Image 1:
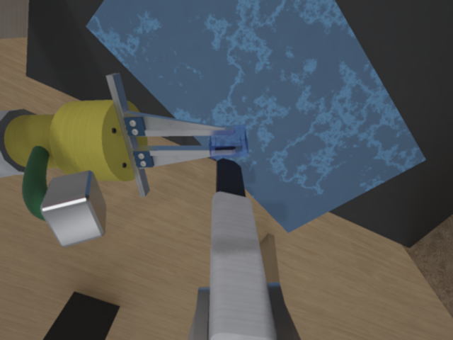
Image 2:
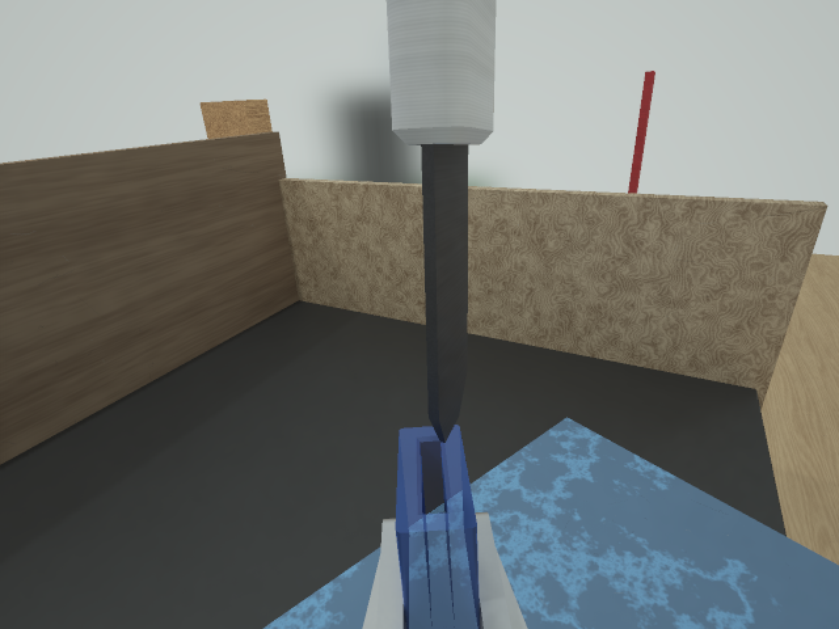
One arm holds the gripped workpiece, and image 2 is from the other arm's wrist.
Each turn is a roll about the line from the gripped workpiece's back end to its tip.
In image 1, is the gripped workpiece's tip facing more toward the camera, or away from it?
away

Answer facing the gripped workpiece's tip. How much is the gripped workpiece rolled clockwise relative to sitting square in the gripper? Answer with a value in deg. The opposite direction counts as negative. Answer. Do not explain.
-21

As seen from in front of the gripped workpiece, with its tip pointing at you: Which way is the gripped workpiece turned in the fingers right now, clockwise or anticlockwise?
anticlockwise

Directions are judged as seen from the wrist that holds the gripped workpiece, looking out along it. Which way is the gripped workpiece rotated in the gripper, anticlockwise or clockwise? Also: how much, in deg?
clockwise, 21°

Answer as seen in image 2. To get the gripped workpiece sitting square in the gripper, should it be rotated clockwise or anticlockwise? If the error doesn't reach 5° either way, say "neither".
anticlockwise
